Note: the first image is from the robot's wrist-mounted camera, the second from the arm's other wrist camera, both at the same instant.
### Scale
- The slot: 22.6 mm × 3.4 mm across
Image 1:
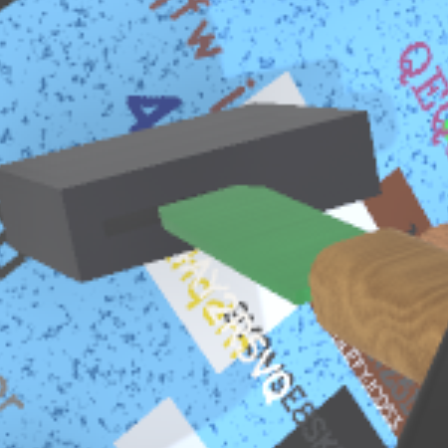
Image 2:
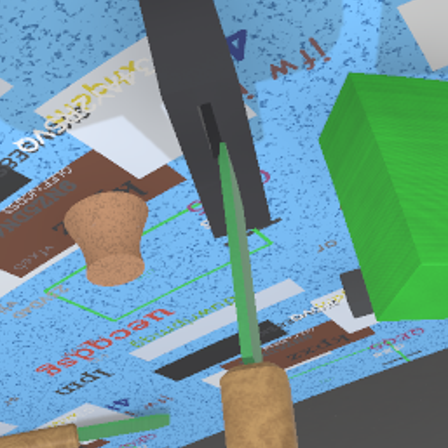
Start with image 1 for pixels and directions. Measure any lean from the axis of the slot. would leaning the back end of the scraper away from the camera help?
no
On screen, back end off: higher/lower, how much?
Lower, 6°
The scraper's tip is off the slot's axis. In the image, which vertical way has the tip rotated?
Up
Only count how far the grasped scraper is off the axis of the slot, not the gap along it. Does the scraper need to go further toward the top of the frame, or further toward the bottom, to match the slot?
Further toward the bottom
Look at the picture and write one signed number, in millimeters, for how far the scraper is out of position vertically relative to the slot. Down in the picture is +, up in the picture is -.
-5.0 mm
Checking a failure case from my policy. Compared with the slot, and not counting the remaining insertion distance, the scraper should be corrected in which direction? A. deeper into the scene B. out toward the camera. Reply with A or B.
B
